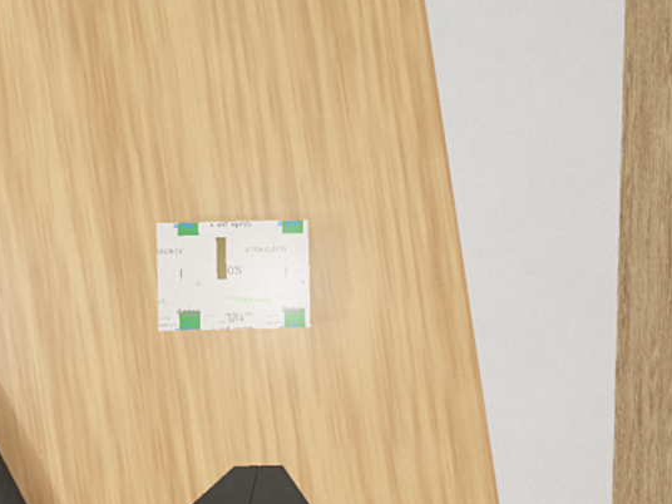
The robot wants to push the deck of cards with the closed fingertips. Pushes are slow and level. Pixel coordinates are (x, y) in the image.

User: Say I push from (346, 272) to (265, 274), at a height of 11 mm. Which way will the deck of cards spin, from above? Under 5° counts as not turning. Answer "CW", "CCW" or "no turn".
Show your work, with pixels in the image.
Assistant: In the image, it goes mostly left.
The center of mass is at (235, 275).
The push's line passes through the center of mass.
Pushing left, through the center of mass, slides it with almost no turn.
Answer: no turn
